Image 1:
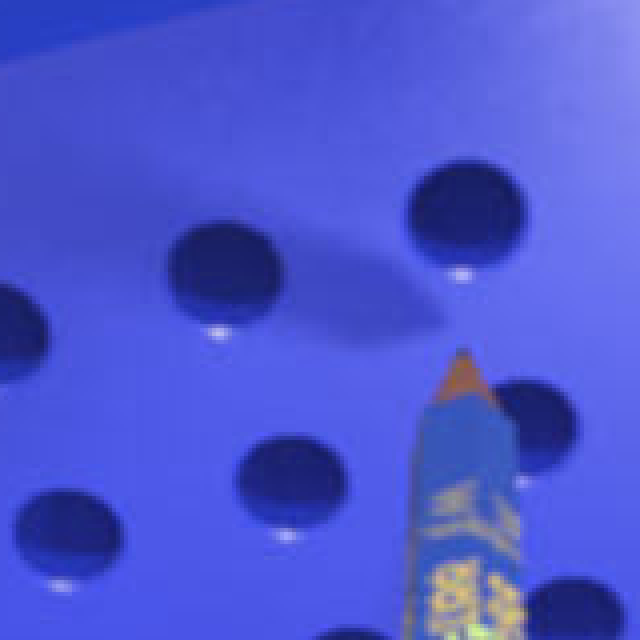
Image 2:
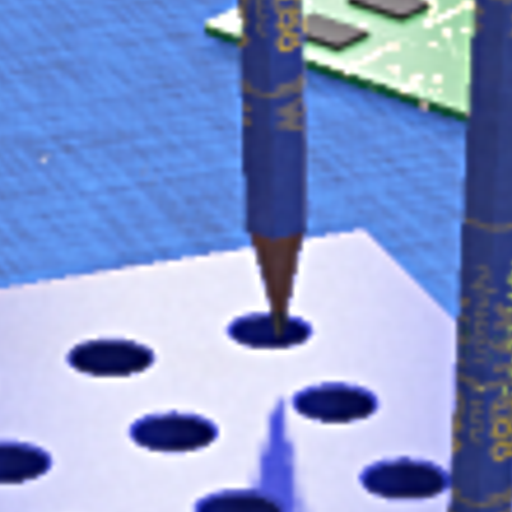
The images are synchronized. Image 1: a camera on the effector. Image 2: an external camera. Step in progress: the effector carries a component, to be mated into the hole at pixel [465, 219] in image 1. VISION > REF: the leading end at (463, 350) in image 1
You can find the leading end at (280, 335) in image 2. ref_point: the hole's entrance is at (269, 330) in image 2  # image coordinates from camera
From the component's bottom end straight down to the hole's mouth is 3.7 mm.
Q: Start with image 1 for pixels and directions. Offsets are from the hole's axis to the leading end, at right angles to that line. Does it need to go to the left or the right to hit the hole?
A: right

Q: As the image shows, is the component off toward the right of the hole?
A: No

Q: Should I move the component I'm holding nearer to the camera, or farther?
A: I should move it nearer.

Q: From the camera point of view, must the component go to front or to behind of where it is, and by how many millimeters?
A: To front, 9 mm

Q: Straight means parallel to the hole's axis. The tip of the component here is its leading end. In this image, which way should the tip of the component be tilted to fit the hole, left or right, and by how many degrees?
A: Left, 3 degrees

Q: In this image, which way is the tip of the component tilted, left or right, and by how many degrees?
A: Right, 3 degrees

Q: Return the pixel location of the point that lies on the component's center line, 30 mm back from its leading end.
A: (462, 569)

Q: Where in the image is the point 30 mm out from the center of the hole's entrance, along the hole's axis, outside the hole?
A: (493, 413)

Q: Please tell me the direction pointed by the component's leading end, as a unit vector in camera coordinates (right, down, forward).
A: [0.05, -0.49, 0.87]

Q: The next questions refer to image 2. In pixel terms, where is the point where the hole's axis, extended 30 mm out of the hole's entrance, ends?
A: (278, 79)

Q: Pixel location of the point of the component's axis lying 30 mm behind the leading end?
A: (273, 81)

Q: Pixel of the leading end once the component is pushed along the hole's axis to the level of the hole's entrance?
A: (278, 366)

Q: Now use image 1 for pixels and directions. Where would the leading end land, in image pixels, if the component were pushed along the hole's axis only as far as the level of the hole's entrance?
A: (460, 328)
